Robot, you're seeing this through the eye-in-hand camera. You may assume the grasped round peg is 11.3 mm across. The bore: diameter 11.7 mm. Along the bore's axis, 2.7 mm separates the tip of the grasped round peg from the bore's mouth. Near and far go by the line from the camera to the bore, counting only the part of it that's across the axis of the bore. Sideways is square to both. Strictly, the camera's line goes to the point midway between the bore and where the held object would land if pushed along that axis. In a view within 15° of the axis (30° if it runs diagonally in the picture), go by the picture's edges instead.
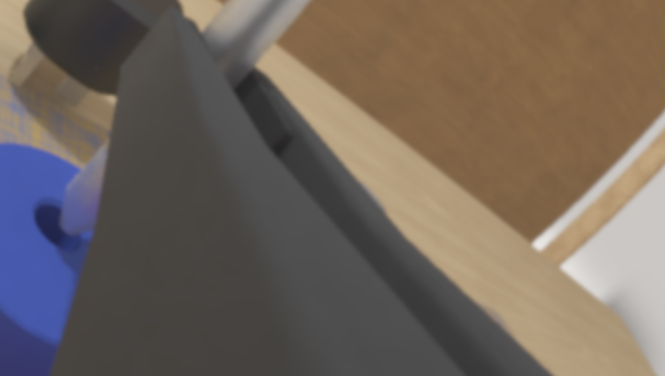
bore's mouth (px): (61, 224)
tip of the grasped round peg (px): (67, 228)
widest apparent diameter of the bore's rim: 57 px
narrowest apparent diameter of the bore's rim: 34 px
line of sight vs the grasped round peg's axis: 64.1 deg
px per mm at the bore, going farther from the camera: 2.9
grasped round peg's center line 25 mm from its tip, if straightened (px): (147, 149)
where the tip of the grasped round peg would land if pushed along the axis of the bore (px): (59, 235)
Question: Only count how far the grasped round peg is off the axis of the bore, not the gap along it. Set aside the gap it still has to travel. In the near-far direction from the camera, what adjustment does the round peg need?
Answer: Move it farther from the camera.
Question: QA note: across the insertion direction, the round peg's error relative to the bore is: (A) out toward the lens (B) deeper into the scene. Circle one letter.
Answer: A
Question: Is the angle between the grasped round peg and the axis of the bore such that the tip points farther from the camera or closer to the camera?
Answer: closer
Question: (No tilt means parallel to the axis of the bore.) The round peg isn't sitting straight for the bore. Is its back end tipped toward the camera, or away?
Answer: Away
